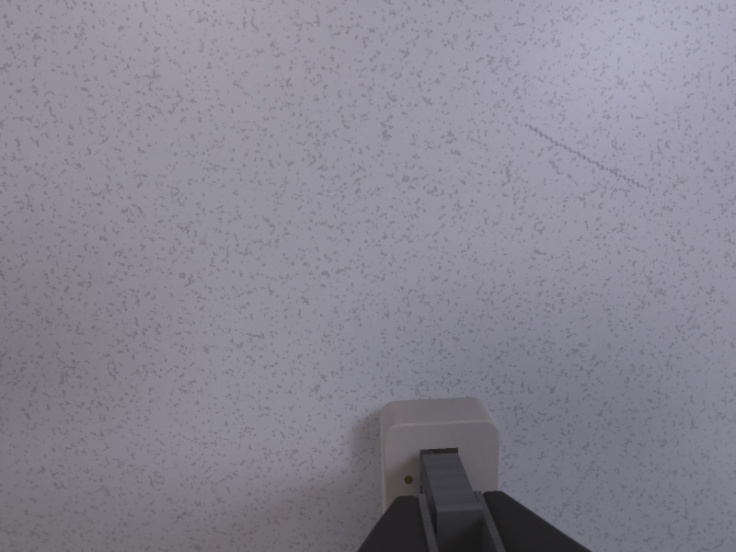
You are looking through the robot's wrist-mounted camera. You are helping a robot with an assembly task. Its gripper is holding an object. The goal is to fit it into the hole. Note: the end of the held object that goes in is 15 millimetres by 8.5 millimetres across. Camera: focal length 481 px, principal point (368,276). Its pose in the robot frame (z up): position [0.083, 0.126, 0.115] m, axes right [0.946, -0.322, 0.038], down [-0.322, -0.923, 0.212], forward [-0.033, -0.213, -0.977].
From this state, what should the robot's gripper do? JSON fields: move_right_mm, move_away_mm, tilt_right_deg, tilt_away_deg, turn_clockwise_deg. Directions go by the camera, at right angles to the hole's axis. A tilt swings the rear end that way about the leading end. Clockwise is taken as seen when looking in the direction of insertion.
{"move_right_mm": 0.1, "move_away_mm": 0.2, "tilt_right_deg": 0, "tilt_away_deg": 0, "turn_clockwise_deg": 0}

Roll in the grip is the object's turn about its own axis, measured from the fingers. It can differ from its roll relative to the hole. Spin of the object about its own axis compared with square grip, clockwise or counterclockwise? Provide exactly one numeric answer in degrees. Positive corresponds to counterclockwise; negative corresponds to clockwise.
0

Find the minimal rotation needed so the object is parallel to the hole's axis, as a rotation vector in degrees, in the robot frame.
[0, 0, 0]

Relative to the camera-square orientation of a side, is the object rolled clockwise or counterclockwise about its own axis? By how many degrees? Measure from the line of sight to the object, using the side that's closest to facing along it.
Clockwise, 15 degrees

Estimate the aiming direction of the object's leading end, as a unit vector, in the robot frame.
[-0.01, 0.00, -1.00]

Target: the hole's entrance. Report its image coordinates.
(439,477)

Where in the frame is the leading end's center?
(439,481)

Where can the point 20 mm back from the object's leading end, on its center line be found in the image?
(459,544)

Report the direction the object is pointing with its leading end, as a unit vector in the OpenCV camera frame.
[-0.05, -0.21, 0.98]

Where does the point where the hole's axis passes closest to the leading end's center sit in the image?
(440,481)

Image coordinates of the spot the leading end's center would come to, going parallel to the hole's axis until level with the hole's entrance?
(438,477)
